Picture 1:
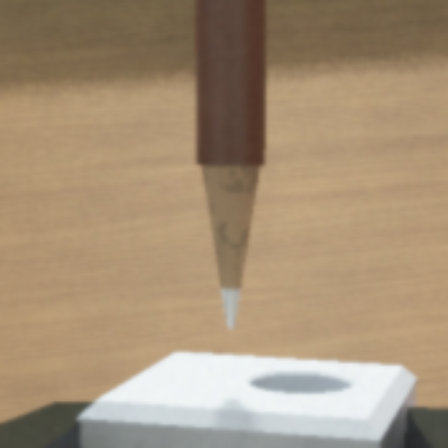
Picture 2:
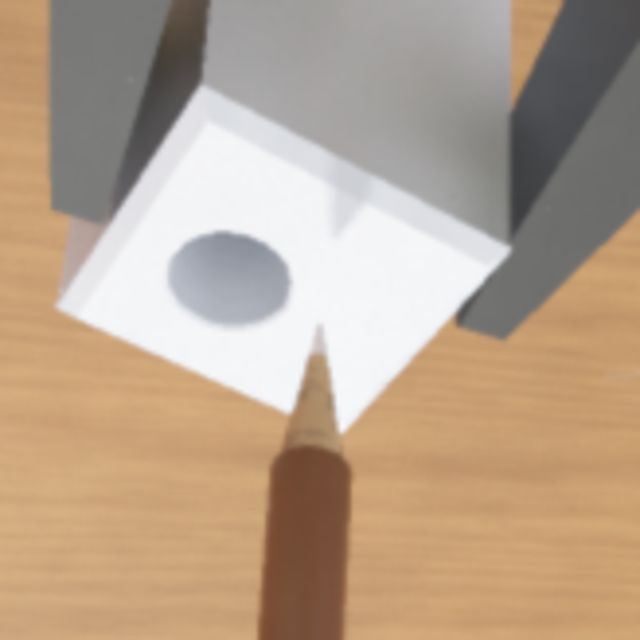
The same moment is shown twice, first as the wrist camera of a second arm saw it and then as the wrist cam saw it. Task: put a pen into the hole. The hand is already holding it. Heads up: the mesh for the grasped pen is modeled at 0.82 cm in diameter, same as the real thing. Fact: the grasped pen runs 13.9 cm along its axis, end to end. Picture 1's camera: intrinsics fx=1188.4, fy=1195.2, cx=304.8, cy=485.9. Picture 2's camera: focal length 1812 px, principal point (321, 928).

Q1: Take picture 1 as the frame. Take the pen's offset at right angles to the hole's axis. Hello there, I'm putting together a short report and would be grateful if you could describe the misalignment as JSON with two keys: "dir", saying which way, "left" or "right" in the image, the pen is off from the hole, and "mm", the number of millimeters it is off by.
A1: {"dir": "left", "mm": 8.9}

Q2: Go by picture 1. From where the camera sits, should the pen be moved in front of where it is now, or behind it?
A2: behind

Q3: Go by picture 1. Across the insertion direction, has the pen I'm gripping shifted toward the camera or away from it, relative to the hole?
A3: It has shifted toward the camera.
